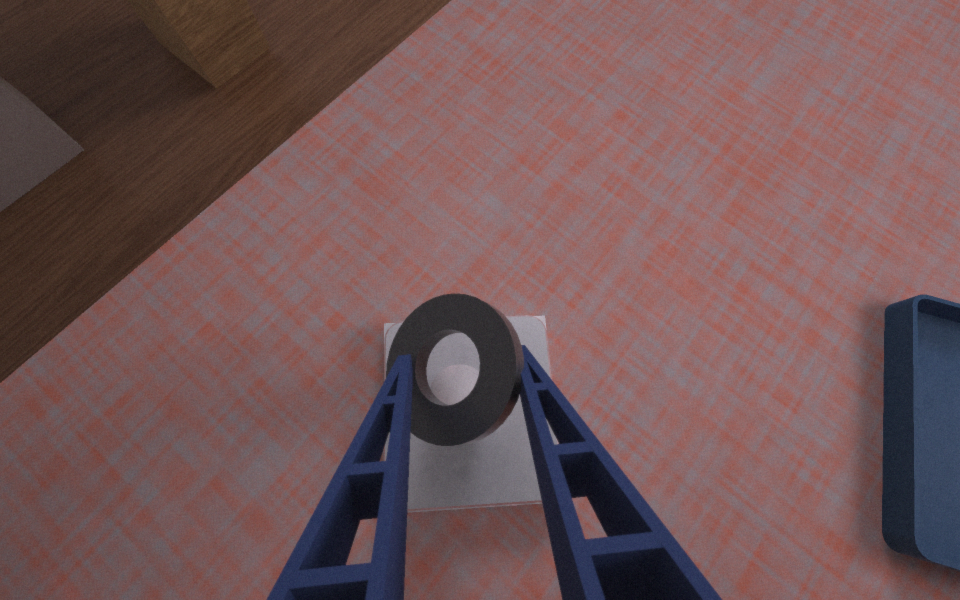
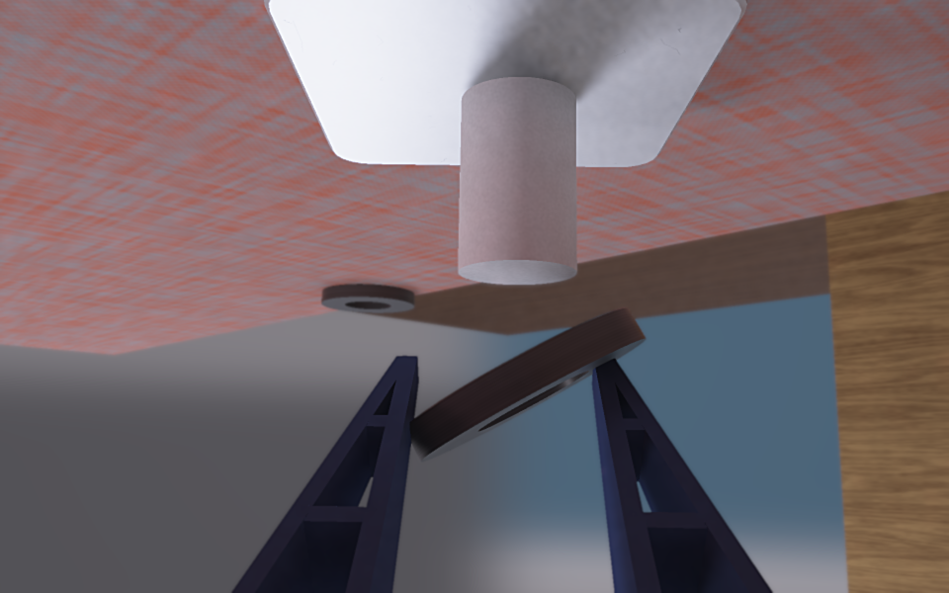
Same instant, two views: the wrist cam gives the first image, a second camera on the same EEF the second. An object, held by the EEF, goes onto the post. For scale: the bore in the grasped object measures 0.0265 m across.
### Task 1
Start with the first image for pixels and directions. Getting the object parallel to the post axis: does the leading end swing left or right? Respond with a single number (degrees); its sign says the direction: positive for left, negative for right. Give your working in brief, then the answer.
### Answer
Leading end at (456, 368)
10 mm back along its center line: (442, 366)
If it were straight, that would be at (456, 364)
The difference has a component of 14.0 px left
At about 2.9 px/mm, that's 14.0 / 2.9 = 4.8 mm
Its rear end leans asin(4.8 / 10) = 29° that way, so its leading end points right
So: 29
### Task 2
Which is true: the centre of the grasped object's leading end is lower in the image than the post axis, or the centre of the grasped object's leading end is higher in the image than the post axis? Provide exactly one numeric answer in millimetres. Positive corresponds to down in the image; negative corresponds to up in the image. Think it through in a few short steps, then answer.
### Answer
Leading end at (456, 368), post at (459, 394)
Gap along the axis ≈ 19.2 mm
Pushed straight on, it lands at (457, 376)
Its miss has a component of 18.4 px up in the image
Scale that way ≈ 2.5 px/mm
Offset = 18.4 / 2.5 = 7.4 mm
So: -7.4
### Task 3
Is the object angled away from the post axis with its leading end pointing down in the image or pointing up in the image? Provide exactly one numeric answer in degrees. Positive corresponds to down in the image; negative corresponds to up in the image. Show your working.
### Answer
Leading end at (456, 368)
10 mm back along its center line: (442, 366)
If it were straight, that would be at (456, 364)
The difference has a component of 1.5 px down in the image
At about 2.89 px/mm, that's 1.5 / 2.89 = 0.5 mm
Its rear end leans asin(0.5 / 10) = 3° that way, so its leading end points up in the image
So: -3
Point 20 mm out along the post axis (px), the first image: (458, 388)
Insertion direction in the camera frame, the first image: [-0.03, 0.31, 0.95]
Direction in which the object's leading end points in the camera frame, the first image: [0.46, 0.22, 0.86]
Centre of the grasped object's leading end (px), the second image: (516, 370)
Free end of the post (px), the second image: (517, 273)
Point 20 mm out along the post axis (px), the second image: (516, 370)
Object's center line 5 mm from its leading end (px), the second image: (528, 391)
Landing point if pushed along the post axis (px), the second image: (517, 280)
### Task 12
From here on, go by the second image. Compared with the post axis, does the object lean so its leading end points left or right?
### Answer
Left
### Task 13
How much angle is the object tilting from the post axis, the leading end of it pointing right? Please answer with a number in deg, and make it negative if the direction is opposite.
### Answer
-29
